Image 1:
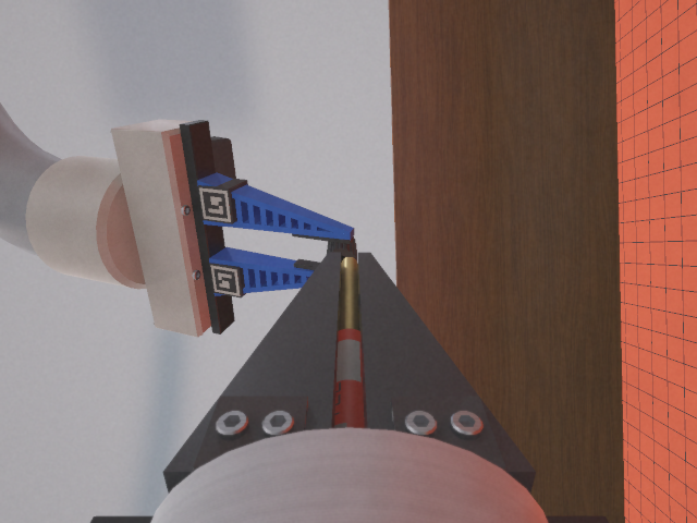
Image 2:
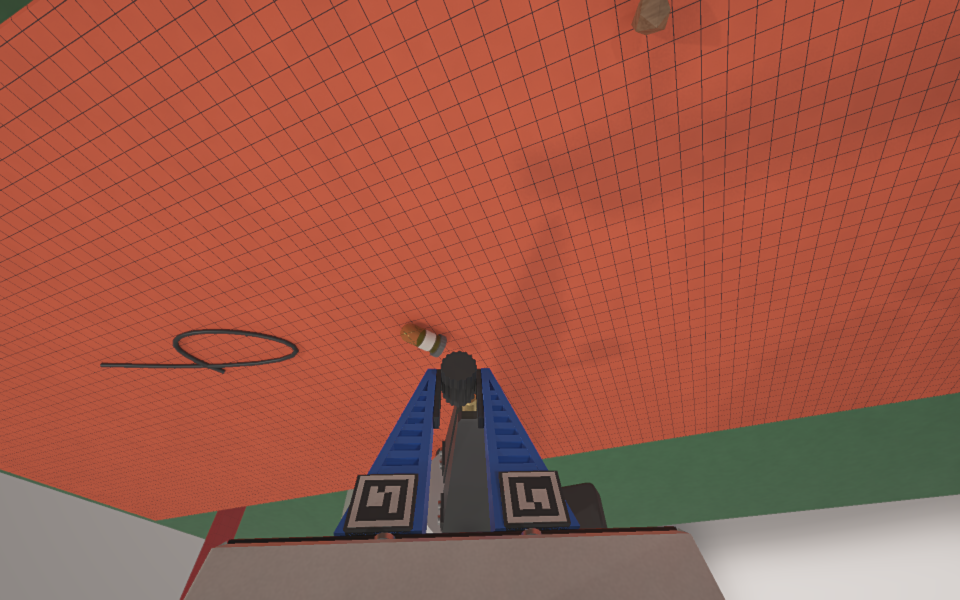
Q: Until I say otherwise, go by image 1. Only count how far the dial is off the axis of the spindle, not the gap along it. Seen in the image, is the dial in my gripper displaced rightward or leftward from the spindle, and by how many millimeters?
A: Leftward, 3.5 mm
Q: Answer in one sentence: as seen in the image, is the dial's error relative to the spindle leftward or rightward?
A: Its error is leftward.
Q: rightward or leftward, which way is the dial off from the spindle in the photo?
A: leftward
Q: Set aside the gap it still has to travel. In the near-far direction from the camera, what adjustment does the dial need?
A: Move it nearer the camera.
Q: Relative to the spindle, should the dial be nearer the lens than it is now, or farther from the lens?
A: Nearer
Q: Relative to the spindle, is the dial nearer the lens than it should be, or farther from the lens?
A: Farther
